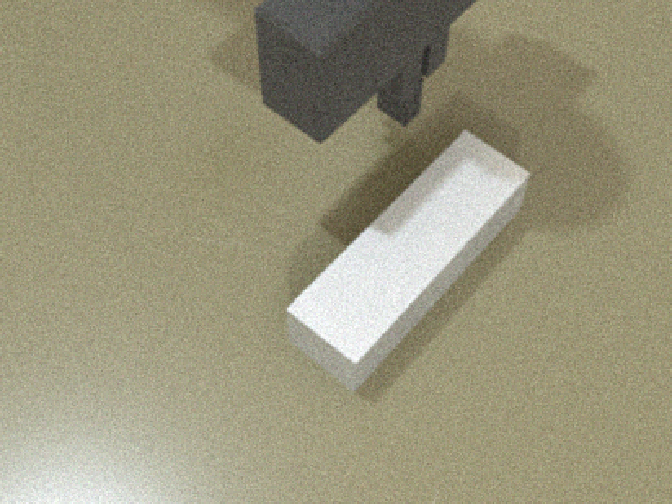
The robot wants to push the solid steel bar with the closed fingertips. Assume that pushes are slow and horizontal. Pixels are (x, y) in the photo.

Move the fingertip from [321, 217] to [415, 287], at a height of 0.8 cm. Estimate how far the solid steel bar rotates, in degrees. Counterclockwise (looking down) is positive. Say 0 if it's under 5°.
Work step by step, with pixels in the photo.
In the photo, it goes mostly right.
The center of mass is at [412, 255]. Projected to the push's height, it's at [410, 263].
The push's line passes below the center of mass.
Pushing right, below the center of mass, turns it counterclockwise.
Answer: 23
